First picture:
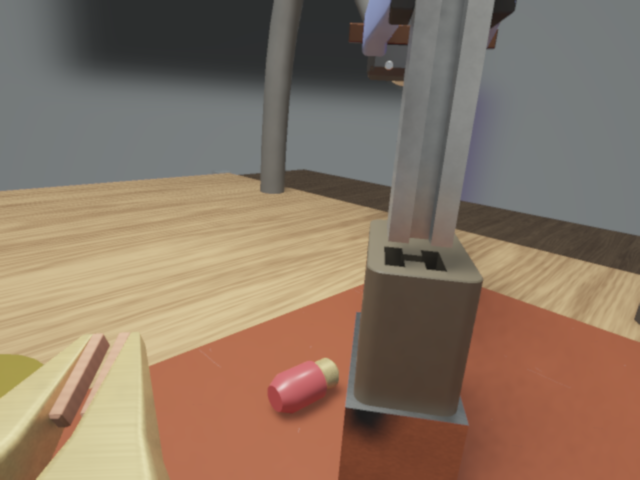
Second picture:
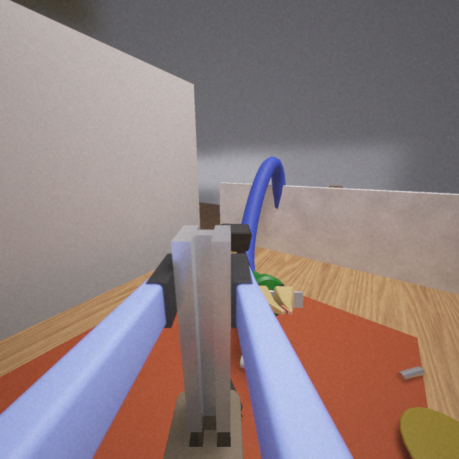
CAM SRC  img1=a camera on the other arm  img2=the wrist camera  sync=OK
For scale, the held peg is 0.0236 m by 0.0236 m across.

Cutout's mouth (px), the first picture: (413, 258)
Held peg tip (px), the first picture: (417, 235)
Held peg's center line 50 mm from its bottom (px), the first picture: (435, 105)
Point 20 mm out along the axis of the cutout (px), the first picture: (420, 211)
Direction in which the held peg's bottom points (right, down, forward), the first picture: [-0.06, 0.95, 0.31]
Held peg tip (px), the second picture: (211, 408)
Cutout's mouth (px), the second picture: (211, 421)
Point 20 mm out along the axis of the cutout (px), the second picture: (210, 398)
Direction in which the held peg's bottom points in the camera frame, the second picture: [0.00, 0.96, 0.29]
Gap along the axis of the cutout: 1.01 cm
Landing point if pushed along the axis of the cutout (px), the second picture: (211, 419)
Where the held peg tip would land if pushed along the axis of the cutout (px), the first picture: (413, 259)
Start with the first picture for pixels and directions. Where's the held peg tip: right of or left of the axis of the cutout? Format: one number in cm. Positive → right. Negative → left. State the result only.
0.02
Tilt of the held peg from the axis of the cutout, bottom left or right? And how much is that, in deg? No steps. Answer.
0.0 degrees
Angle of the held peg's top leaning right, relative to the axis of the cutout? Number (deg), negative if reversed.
0.0
